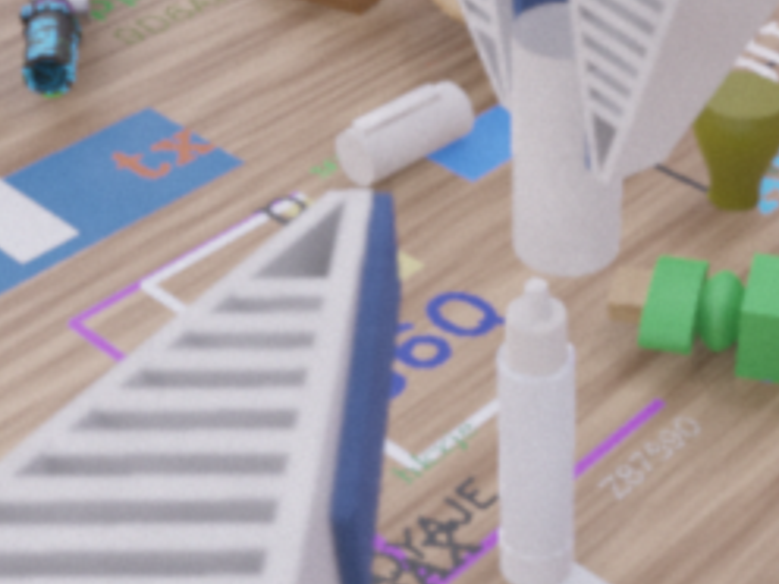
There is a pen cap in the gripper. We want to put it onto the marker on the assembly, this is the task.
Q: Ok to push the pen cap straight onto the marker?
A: No. Move the pen cap 4 mm left and 27 mm farther from the camera. Then guide it straight on.
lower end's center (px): (566, 245)
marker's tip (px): (536, 284)
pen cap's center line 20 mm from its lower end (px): (568, 120)
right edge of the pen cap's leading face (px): (619, 245)
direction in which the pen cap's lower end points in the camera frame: [-0.01, 0.79, 0.61]
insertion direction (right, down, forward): [-0.01, 0.79, 0.61]
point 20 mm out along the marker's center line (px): (535, 181)
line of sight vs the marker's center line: 51°

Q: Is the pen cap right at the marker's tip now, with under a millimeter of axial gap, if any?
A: no
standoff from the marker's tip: 28 mm
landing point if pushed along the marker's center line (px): (564, 398)
